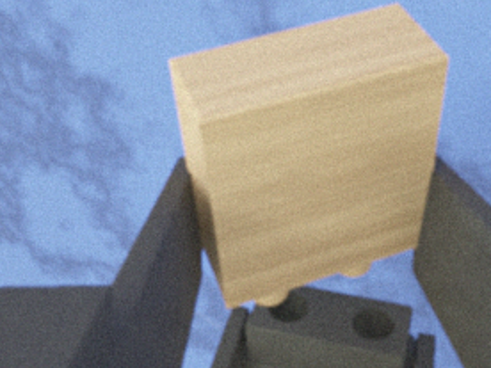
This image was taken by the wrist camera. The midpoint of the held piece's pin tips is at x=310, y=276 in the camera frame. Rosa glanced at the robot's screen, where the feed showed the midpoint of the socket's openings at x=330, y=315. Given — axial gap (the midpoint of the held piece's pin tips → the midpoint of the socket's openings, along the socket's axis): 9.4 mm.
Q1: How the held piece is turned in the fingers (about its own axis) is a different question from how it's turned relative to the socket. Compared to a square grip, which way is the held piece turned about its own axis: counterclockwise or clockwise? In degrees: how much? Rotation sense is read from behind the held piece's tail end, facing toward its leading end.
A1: counterclockwise, 19 degrees
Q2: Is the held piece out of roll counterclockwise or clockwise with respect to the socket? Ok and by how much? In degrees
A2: counterclockwise, 36 degrees
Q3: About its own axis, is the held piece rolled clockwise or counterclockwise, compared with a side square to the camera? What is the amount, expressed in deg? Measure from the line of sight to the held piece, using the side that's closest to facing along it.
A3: counterclockwise, 22 degrees
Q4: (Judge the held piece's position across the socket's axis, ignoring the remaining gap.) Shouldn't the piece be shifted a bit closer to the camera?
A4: Yes
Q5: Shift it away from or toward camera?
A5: Toward
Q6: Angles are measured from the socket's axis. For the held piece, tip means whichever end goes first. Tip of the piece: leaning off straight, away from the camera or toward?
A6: Away
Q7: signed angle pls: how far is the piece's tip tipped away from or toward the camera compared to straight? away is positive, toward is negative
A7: +6°
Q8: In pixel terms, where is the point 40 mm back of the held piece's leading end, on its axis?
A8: x=308, y=105
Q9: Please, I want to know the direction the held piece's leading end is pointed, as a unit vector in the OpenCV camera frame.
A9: [0.04, 0.69, 0.72]
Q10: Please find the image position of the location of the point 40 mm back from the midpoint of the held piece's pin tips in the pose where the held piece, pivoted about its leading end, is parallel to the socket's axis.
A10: x=312, y=88
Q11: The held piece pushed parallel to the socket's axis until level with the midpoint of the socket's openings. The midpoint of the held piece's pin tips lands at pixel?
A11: x=310, y=311
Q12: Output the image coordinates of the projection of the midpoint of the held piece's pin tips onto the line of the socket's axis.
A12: x=331, y=280
